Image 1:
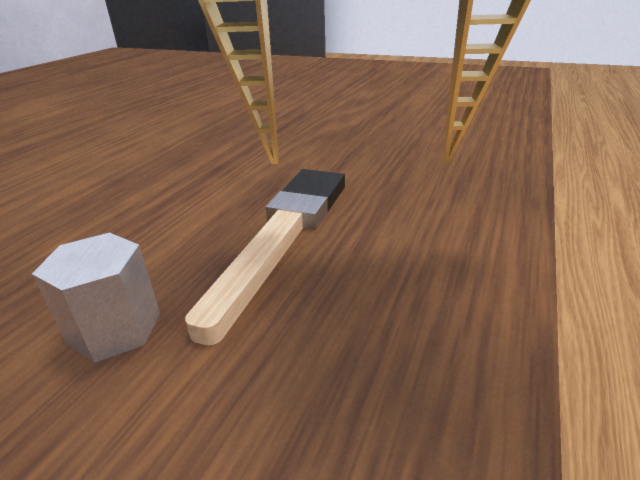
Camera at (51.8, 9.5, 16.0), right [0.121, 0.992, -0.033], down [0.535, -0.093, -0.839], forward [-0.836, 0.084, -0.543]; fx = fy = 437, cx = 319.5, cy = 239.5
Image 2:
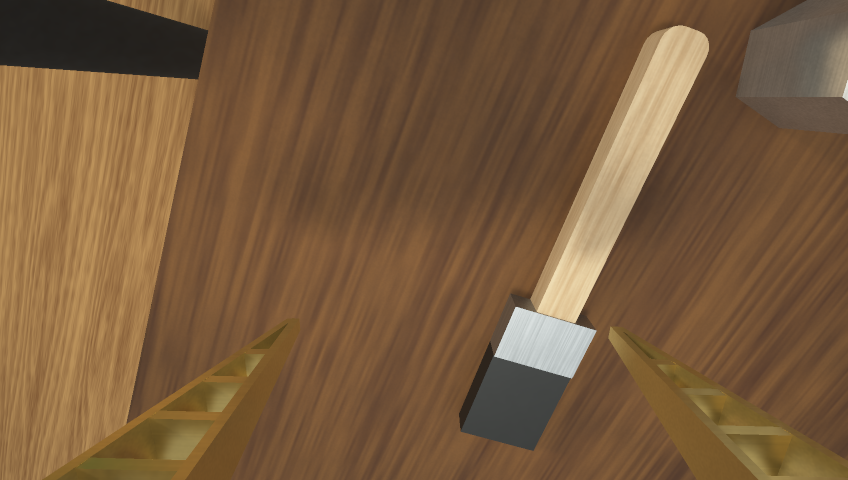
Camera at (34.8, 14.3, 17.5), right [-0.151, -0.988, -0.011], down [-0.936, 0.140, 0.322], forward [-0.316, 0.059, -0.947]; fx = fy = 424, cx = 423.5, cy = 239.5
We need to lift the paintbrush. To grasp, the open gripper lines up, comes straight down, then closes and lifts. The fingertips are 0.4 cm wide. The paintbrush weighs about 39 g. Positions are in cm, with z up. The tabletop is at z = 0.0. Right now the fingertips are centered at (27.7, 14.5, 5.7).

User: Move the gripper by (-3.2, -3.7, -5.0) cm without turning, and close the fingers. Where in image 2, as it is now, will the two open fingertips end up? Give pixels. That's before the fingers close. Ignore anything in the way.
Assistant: (429, 320) and (649, 326)

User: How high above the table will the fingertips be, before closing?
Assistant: 0.7 cm

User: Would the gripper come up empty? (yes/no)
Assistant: no

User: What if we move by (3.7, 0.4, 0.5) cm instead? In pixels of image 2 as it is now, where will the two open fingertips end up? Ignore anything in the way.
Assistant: (248, 219) and (599, 228)

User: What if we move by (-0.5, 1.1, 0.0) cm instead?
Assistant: (271, 341) and (576, 349)

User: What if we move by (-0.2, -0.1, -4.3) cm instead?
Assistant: (333, 275) and (570, 281)
